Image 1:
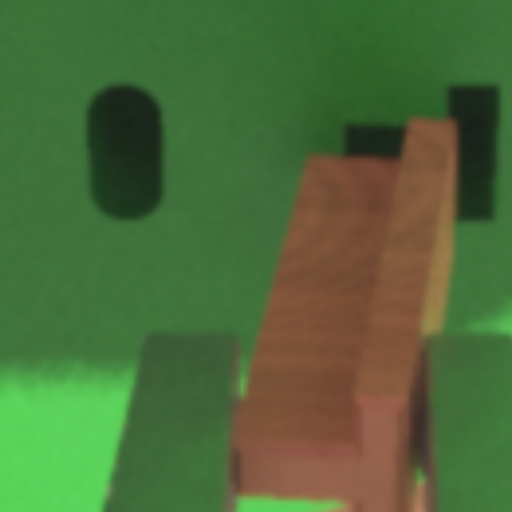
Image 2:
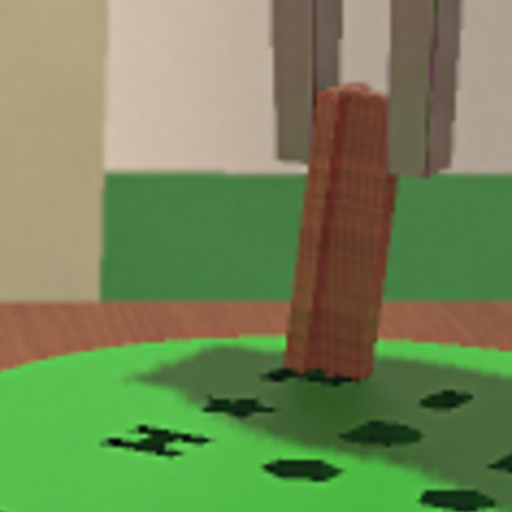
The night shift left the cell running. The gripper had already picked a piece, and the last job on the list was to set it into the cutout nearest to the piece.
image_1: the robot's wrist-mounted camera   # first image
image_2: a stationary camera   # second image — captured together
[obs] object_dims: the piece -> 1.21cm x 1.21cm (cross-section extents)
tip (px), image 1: [382, 180]
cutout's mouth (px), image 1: [420, 154]
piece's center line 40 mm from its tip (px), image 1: [329, 422]
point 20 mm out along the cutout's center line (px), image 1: [424, 268]
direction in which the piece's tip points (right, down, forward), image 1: [0.11, -0.37, 0.92]
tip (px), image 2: [332, 372]
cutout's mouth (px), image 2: [309, 376]
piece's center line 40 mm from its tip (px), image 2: [362, 137]
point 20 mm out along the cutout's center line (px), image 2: [314, 257]
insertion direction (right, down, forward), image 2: [-0.03, 0.98, 0.18]
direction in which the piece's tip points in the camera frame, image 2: [-0.10, 0.96, 0.24]
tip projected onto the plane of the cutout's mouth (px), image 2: [332, 376]
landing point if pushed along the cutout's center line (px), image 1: [382, 176]
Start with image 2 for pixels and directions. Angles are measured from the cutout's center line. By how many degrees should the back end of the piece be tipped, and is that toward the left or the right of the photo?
4°, toward the left.
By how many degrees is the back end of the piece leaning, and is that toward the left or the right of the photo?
4°, toward the right.
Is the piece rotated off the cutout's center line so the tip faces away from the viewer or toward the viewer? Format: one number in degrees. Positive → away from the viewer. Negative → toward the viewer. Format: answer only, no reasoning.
3
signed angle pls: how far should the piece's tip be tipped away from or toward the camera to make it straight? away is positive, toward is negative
-3°
